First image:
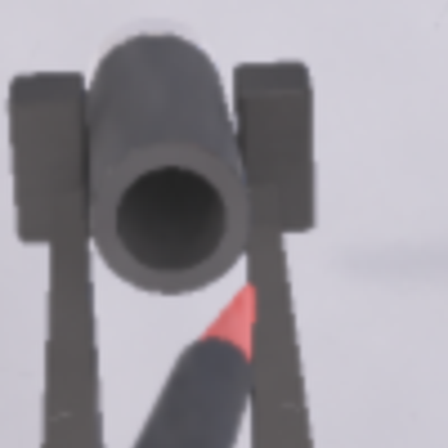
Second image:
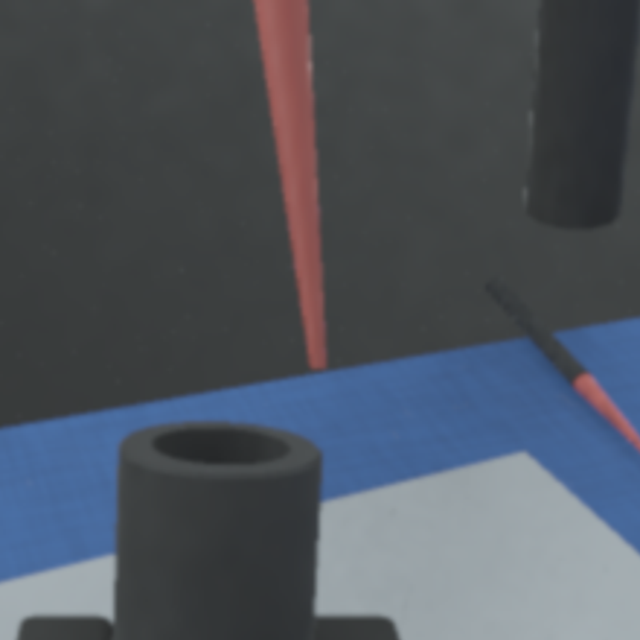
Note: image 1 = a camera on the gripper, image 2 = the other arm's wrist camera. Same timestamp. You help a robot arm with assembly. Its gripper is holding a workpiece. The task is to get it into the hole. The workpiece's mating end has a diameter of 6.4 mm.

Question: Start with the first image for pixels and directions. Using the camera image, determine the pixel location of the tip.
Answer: (247, 289)
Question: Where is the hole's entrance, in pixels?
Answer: (171, 219)
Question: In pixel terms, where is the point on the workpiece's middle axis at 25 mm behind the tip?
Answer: (233, 326)
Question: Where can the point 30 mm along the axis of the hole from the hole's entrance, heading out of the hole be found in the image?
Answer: (183, 314)
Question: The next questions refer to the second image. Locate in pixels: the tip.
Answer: (318, 368)
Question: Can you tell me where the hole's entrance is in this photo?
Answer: (220, 445)
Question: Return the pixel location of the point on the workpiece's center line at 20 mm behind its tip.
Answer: (295, 143)
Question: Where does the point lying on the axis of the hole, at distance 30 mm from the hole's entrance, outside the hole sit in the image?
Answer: (232, 120)
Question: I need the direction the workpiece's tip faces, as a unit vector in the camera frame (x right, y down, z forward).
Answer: [0.10, 0.99, -0.05]
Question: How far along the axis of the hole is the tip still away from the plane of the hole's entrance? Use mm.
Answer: 8.9 mm
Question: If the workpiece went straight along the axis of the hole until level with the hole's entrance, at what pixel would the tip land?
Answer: (313, 465)
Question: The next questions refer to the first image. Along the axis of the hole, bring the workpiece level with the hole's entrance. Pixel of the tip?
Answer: (242, 262)
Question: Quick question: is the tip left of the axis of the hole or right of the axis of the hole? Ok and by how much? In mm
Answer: 7.4 mm right
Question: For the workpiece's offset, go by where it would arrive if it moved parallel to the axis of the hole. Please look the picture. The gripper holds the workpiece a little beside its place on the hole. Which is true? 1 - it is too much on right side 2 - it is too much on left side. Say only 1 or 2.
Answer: 1
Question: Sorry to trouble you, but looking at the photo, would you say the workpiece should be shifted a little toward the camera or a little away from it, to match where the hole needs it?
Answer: toward
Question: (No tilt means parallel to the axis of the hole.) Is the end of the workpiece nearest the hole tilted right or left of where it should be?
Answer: right
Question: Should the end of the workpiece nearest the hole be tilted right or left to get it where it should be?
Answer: left
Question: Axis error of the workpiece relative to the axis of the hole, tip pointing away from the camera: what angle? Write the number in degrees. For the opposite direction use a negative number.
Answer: 13
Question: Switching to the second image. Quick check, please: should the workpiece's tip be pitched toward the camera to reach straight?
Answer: No
